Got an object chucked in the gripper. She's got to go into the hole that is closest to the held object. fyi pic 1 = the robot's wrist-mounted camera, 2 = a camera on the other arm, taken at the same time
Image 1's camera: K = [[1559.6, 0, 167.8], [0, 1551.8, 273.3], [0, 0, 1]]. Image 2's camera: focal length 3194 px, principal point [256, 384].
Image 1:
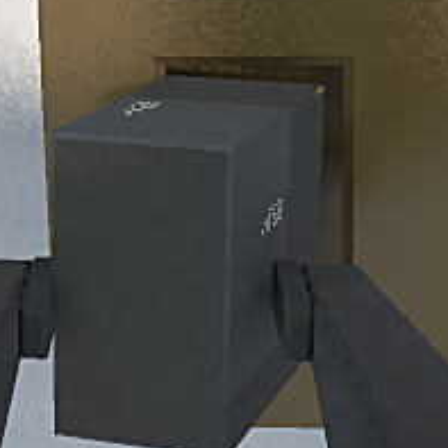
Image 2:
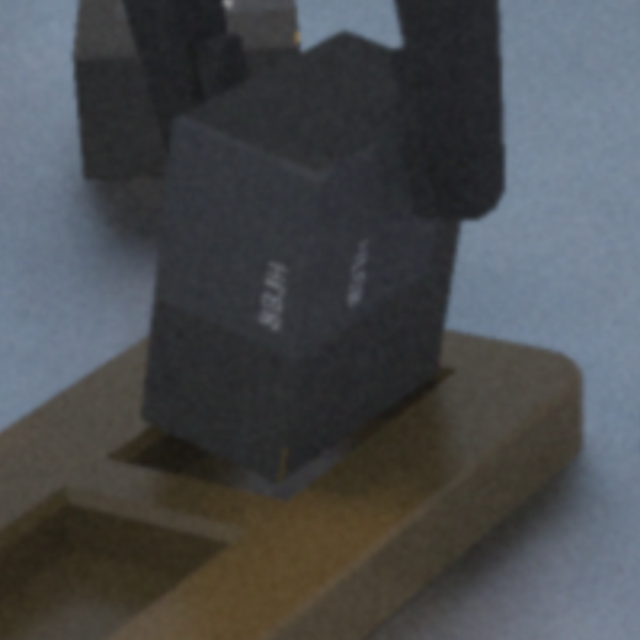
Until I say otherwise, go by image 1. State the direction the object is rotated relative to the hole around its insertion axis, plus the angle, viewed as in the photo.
clockwise, 2°
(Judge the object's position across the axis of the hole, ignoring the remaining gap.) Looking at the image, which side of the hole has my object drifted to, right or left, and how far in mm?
Left, 0.9 mm
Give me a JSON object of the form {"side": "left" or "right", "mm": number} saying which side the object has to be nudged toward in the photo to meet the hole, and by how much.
{"side": "right", "mm": 0.9}
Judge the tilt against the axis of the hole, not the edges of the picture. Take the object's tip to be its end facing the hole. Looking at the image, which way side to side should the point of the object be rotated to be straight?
Left
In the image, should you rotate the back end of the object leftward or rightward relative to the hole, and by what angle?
Rightward, 12°
